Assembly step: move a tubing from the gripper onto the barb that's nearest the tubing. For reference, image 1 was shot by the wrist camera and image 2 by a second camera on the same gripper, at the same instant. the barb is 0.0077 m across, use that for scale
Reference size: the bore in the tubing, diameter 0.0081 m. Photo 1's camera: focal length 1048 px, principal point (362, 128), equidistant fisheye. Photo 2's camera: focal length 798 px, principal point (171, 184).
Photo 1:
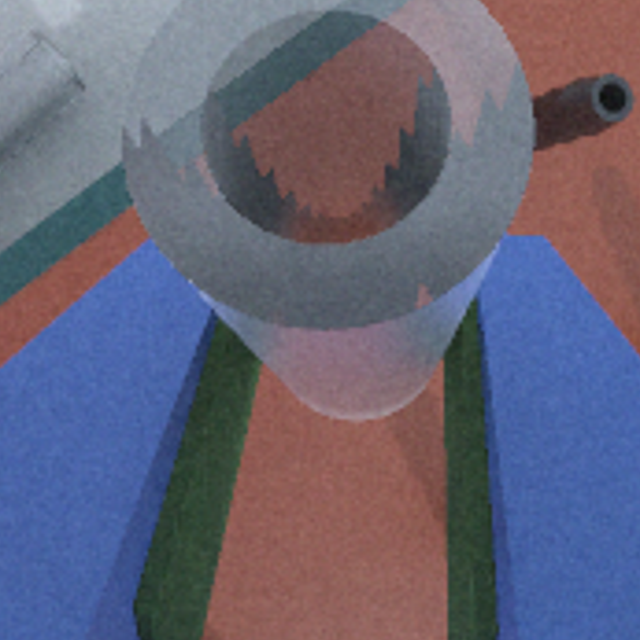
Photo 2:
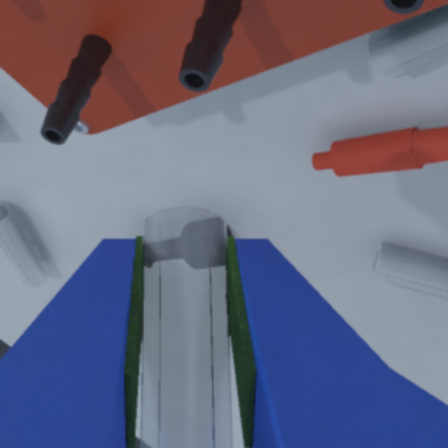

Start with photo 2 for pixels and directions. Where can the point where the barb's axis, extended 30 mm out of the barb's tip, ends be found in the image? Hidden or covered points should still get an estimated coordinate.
(144, 211)
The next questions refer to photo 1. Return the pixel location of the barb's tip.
(346, 322)
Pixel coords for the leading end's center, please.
(356, 336)
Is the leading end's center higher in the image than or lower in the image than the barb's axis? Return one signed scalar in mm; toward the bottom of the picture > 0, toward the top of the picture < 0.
-0.1
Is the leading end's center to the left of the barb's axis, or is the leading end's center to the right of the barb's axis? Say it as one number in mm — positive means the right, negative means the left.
-7.2
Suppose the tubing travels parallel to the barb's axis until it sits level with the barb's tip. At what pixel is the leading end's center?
(282, 322)
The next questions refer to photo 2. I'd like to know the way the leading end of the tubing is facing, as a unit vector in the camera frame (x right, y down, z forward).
[0.00, -0.91, 0.42]
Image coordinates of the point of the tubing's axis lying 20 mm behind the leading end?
(185, 344)
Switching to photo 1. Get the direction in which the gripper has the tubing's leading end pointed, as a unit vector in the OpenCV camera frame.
[0.01, 0.33, 0.94]
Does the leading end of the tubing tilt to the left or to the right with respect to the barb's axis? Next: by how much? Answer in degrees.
16° right
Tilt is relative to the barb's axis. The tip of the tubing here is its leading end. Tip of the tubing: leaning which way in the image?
Right
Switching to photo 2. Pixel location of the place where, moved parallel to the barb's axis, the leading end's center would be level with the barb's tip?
(231, 88)
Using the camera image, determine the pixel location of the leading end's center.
(185, 222)
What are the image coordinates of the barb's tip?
(194, 80)
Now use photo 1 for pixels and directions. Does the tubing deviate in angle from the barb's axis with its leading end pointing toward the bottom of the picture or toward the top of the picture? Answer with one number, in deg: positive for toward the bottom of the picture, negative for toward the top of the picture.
11
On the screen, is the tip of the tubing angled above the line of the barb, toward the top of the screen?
No
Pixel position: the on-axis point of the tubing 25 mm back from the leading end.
(347, 276)
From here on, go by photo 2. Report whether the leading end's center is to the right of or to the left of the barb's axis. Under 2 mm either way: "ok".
Right
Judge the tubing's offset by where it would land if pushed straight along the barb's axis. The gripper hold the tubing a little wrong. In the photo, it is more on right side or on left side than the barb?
Right side
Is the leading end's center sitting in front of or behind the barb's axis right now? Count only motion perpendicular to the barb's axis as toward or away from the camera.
In front
